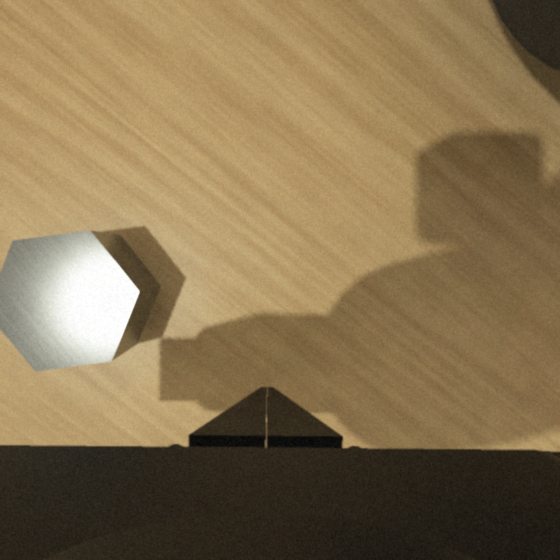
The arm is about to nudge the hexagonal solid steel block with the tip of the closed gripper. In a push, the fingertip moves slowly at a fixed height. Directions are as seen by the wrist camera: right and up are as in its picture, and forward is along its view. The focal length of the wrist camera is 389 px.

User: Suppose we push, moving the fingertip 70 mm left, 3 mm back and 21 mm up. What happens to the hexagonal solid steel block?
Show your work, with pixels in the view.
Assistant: The push goes from [267, 393] to [68, 336].
In the view, it goes mostly left.
The center of mass is at [81, 297]. Projected to the push's height, it's at [89, 295].
The push's line passes below the center of mass.
Pushing left, below the center of mass, turns it clockwise.
Answer: It slides, and turns clockwise by about 45° (seen from above).
